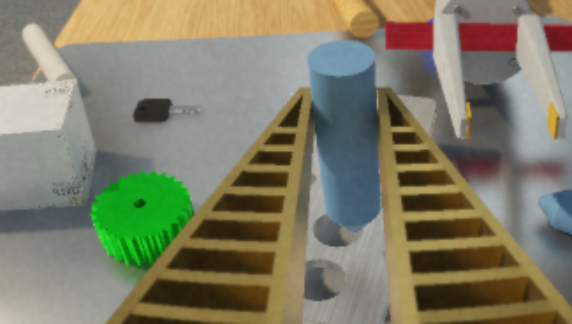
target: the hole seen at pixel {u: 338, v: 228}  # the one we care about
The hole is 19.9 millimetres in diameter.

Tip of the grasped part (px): (355, 227)
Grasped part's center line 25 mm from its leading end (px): (350, 179)
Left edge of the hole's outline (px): (312, 229)
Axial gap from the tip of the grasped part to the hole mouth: 12 mm
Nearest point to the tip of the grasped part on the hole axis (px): (336, 207)
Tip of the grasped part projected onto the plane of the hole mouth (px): (356, 248)
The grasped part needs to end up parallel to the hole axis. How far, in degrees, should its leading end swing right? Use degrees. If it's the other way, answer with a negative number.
-1
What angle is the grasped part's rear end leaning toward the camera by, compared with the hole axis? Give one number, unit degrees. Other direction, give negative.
3
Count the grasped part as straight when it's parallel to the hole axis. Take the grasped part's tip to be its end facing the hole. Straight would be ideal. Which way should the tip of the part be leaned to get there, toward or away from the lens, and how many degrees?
Toward the lens, 3°
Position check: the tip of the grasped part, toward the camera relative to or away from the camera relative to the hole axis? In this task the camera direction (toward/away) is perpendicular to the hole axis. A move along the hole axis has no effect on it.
Toward
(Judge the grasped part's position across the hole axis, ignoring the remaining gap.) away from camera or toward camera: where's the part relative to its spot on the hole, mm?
toward camera, 11 mm
